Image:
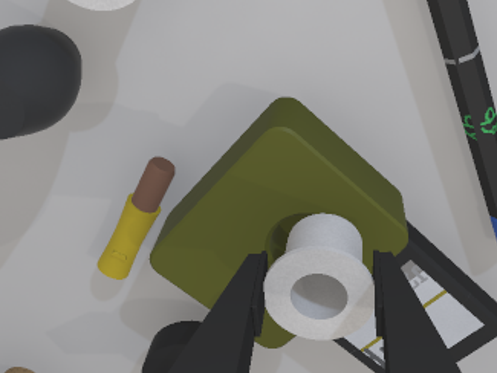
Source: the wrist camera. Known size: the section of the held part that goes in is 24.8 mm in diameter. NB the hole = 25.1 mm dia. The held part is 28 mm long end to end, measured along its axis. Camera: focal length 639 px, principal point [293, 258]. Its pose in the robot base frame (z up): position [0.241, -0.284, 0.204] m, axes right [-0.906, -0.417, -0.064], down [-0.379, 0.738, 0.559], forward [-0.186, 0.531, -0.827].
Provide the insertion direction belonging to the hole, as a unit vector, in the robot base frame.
[0.00, 0.00, -1.00]

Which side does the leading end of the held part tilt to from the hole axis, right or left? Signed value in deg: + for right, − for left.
2

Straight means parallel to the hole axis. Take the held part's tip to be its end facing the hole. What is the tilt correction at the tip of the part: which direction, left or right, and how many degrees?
Left, 2°

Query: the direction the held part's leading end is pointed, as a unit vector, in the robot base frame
[-0.04, -0.02, -1.00]

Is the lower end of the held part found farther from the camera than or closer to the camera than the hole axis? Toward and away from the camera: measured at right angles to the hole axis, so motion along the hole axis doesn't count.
Closer

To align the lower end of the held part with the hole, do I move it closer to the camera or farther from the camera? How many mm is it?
Farther, 2 mm

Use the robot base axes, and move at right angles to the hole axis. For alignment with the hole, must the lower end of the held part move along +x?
Yes
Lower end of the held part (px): [324, 246]
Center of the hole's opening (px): [306, 249]
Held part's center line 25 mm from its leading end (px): [319, 291]
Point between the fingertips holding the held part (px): [320, 264]
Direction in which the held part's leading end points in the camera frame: [0.10, -0.56, 0.82]

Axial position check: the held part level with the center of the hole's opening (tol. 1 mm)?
Yes
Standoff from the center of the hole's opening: 1 mm
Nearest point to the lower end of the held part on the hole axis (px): [306, 250]
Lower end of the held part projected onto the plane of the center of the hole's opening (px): [324, 245]
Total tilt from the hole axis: 2 deg
